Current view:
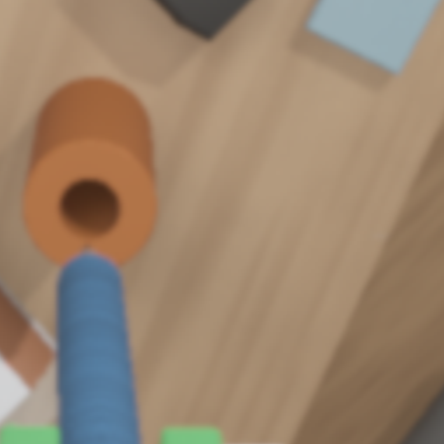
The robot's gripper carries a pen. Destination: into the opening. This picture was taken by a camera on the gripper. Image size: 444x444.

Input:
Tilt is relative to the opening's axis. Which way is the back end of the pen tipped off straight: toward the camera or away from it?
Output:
The back end is tipped toward the camera.
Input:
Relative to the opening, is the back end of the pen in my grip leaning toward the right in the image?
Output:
Yes
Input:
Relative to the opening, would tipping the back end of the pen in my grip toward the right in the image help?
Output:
No
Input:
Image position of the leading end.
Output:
[87, 248]
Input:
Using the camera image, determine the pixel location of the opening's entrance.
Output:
[89, 208]
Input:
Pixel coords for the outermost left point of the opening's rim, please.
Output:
[58, 206]
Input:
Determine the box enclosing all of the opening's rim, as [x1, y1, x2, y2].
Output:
[58, 177, 120, 239]
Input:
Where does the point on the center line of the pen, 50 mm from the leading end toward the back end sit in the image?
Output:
[94, 357]
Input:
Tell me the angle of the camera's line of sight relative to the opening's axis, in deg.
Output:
17°
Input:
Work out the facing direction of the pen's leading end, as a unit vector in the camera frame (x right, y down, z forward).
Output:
[-0.03, -0.47, 0.88]
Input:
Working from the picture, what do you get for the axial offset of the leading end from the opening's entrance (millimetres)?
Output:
20.0 mm
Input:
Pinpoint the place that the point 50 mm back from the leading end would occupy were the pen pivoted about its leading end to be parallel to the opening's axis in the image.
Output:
[80, 370]
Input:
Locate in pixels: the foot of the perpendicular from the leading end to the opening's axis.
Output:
[87, 246]
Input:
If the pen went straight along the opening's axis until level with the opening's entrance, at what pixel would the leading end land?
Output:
[89, 210]
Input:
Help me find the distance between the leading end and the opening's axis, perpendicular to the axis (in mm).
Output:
0.2 mm
